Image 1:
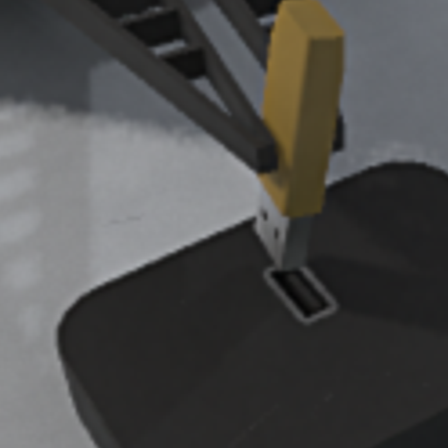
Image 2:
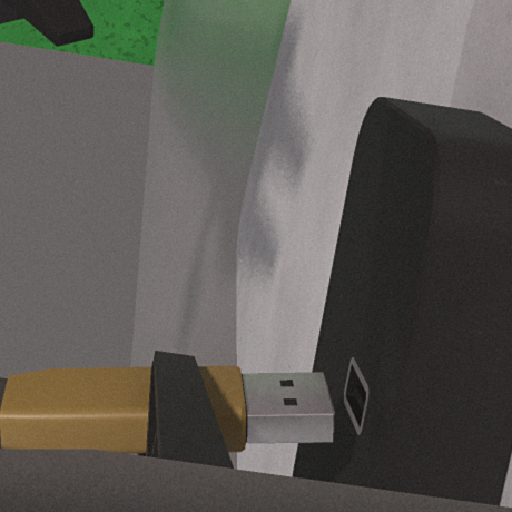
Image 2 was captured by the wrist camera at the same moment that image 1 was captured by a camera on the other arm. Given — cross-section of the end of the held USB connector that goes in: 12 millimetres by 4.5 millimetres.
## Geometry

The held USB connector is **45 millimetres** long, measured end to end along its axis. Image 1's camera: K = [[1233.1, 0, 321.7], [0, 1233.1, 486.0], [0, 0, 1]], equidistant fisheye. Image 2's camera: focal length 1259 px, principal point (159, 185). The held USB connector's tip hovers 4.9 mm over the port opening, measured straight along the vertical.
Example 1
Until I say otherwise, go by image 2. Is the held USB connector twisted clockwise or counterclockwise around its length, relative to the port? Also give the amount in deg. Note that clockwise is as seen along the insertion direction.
clockwise, 8.0°

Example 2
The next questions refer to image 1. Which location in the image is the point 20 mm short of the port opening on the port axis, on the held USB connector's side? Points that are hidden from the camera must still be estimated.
(294, 202)

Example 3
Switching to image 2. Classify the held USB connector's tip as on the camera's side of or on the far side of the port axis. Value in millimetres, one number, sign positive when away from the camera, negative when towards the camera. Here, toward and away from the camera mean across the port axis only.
-6

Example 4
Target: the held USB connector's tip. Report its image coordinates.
(329, 406)

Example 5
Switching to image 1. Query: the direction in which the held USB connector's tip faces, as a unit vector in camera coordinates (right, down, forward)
[-0.13, 0.62, 0.77]

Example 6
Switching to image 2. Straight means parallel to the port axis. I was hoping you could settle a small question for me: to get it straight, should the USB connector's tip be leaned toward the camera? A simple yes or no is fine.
No

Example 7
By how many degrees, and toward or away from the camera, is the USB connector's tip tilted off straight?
4.6 degrees, toward the camera.

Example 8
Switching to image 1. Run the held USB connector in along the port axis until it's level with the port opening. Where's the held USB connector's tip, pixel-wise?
(281, 268)

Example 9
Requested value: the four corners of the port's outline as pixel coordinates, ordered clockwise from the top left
(267, 273), (293, 261), (332, 306), (306, 319)

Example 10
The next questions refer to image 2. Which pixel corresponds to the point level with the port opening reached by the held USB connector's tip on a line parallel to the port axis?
(363, 411)

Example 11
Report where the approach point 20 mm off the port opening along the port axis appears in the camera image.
(218, 375)

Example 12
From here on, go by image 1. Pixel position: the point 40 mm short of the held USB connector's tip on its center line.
(308, 45)

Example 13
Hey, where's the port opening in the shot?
(299, 289)

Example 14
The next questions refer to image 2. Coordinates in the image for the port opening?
(355, 394)

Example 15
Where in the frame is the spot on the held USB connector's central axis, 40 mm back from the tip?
(41, 410)

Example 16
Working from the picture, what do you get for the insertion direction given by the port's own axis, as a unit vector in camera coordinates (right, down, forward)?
[0.99, 0.15, 0.05]

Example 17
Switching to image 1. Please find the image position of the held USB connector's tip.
(279, 247)

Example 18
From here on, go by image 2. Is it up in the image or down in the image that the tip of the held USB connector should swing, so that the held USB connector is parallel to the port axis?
down

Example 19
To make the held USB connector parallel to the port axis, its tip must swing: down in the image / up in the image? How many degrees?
down, 8.9°

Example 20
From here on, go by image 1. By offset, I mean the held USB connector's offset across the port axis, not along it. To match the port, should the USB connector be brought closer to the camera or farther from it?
Closer
